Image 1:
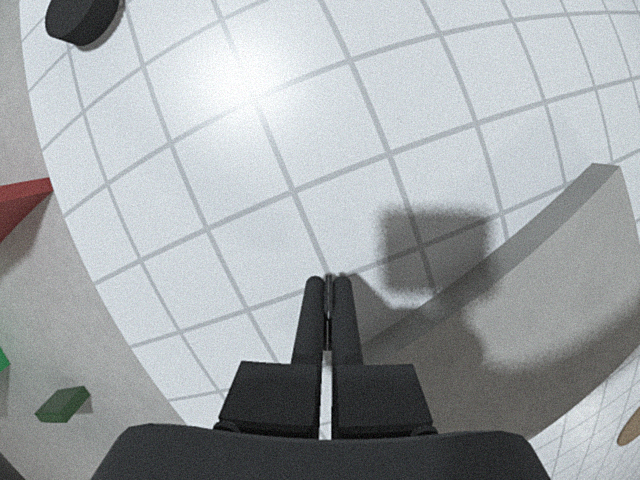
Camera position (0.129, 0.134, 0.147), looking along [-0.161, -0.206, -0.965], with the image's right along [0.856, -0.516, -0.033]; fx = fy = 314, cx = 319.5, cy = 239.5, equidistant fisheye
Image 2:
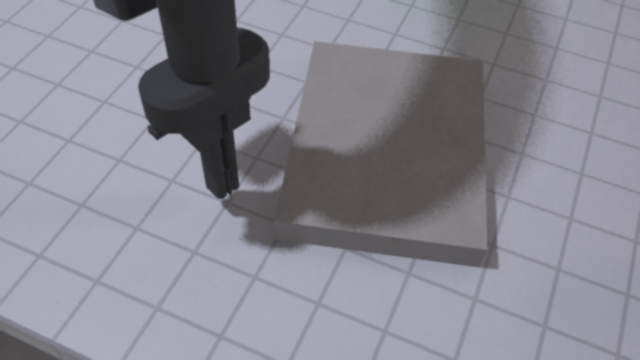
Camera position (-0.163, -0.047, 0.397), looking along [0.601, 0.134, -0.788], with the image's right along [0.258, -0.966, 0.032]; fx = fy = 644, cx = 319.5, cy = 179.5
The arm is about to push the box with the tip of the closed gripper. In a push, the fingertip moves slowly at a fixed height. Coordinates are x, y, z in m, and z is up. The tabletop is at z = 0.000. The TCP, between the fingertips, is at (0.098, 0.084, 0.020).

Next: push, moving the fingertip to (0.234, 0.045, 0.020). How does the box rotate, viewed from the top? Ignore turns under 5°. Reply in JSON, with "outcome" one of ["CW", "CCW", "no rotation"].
{"outcome": "CW"}

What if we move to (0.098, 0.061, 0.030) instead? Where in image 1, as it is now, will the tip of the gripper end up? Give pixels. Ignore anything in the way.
(354, 343)

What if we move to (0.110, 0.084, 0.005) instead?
(350, 270)
